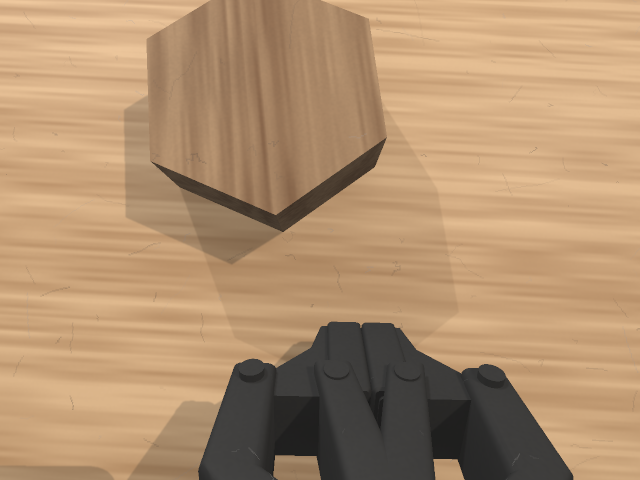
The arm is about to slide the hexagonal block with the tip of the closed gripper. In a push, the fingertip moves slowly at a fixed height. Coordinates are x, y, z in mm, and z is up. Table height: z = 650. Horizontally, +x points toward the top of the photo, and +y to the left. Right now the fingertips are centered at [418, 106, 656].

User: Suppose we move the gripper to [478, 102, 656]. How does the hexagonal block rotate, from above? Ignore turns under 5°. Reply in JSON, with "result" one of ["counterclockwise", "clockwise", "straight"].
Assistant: {"result": "counterclockwise"}
